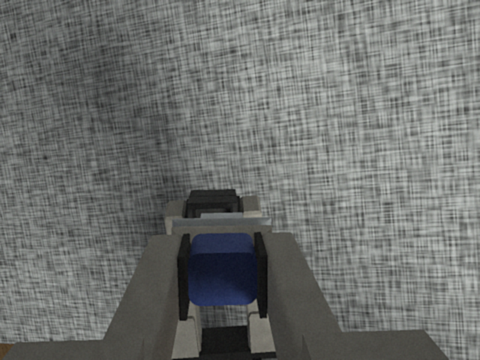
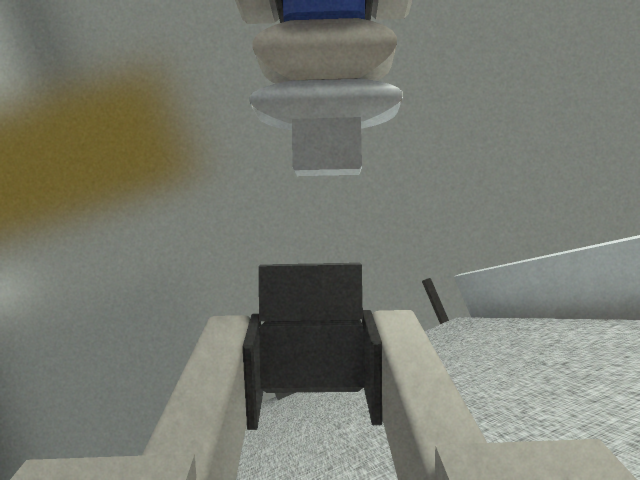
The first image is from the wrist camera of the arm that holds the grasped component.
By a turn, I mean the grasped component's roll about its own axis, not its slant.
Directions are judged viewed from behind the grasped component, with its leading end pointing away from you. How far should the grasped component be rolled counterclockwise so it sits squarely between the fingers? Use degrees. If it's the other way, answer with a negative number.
0
